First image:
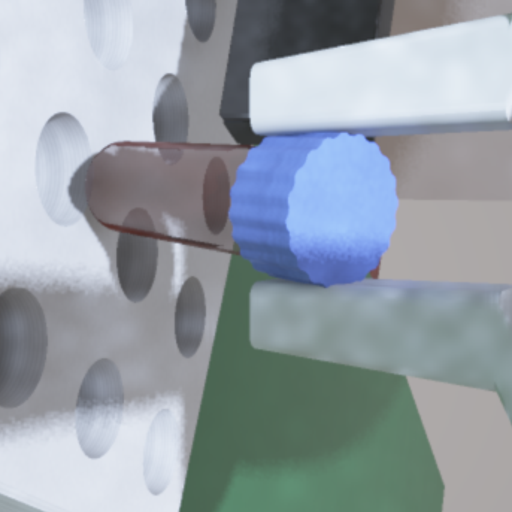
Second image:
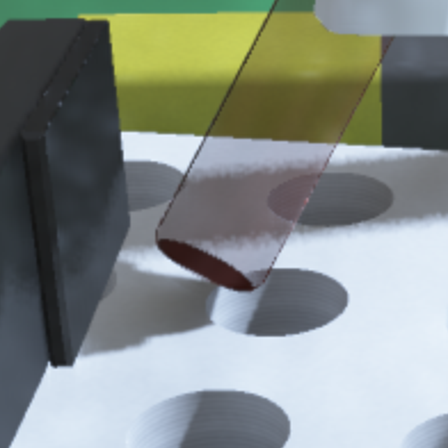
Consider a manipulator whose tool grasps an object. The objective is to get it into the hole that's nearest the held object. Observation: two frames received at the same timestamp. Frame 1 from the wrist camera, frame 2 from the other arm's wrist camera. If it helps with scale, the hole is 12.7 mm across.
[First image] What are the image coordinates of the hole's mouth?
(65, 169)

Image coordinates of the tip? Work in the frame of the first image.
(120, 186)

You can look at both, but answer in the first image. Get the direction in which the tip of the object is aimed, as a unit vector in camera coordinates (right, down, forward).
[-0.59, -0.19, 0.78]

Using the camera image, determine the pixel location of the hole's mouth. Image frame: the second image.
(277, 301)

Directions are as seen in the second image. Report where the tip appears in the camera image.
(205, 265)

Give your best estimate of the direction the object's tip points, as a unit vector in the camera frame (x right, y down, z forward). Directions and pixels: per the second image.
[-0.47, 0.87, 0.11]

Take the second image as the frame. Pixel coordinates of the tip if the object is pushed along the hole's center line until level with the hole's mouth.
(208, 304)

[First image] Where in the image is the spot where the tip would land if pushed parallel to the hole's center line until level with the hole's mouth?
(91, 186)

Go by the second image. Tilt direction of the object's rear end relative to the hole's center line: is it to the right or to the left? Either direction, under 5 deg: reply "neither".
Right

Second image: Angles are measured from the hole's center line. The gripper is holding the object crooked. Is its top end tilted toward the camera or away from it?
away

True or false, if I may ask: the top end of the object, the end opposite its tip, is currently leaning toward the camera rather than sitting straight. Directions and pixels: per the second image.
False
